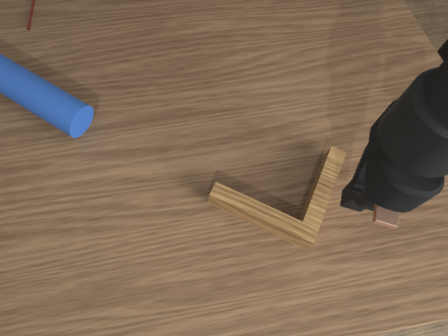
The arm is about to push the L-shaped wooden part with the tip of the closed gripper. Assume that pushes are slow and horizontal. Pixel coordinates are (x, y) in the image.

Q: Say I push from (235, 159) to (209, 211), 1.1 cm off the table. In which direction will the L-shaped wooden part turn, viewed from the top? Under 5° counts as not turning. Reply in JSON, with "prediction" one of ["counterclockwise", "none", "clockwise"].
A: {"prediction": "counterclockwise"}
